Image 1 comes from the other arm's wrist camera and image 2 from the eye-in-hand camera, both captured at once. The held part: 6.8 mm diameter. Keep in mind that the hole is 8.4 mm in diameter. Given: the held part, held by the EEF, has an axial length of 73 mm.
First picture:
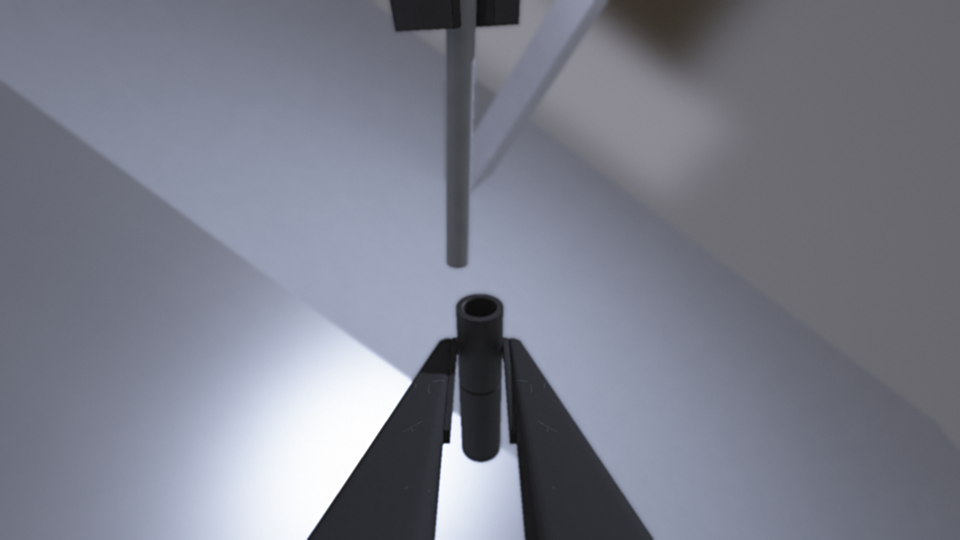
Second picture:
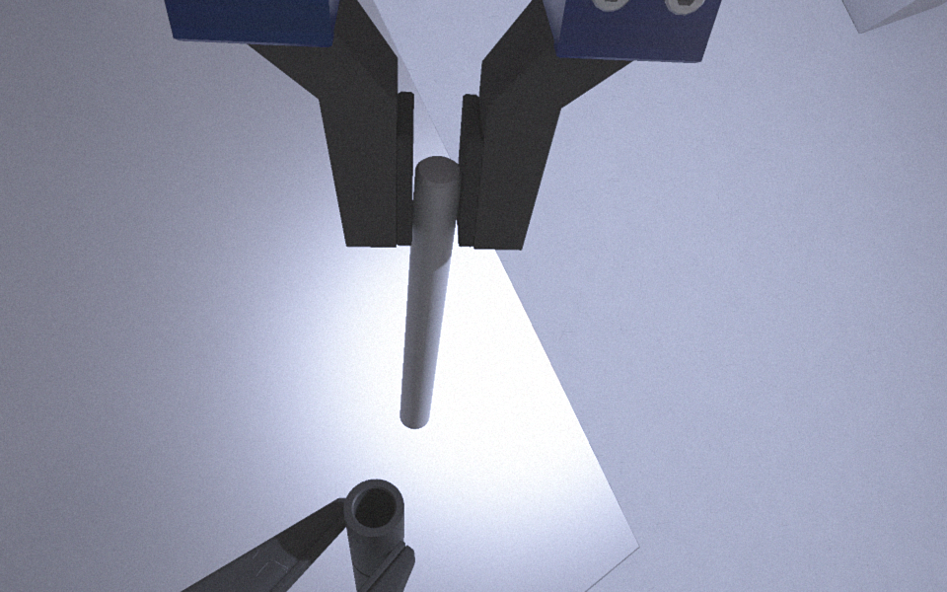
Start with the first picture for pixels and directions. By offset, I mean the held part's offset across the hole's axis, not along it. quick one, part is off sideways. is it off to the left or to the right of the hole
to the left
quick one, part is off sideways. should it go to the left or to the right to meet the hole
to the right
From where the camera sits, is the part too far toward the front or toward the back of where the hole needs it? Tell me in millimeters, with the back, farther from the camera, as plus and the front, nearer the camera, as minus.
+21.3 mm
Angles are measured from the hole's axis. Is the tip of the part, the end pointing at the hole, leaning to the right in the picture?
No
